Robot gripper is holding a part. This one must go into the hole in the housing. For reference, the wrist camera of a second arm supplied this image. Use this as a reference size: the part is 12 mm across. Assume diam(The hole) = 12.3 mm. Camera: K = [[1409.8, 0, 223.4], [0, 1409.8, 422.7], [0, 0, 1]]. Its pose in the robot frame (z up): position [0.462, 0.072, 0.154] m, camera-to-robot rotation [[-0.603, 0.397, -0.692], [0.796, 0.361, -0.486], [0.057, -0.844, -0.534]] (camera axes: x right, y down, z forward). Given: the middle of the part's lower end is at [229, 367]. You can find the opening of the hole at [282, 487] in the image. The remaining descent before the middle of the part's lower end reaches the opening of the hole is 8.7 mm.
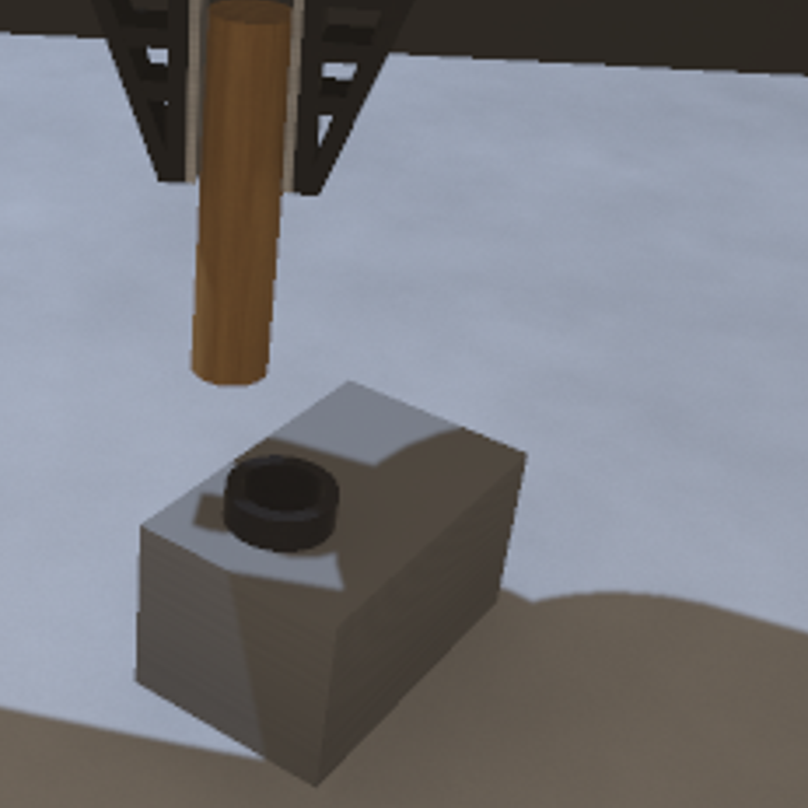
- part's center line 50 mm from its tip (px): [250, 48]
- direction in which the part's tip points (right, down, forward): [-0.06, 0.84, 0.53]
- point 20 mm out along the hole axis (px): [293, 369]
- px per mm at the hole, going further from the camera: 3.9
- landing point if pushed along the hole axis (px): [226, 415]

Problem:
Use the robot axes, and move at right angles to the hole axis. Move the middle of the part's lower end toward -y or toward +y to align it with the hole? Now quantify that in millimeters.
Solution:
+y, 18.2 mm

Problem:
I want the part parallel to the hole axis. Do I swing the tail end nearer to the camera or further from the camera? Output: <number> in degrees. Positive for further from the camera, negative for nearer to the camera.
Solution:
0

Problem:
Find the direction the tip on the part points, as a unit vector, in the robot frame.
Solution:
[0.00, 0.00, -1.00]

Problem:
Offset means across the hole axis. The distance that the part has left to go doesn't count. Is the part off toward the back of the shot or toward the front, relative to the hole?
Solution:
Toward the back

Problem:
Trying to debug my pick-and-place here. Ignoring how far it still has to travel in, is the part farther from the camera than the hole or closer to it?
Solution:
Farther

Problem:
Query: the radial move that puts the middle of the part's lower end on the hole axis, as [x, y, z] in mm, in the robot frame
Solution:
[10.3, 18.2, 0.0]

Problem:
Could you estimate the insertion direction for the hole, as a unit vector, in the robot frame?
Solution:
[0.00, 0.00, -1.00]
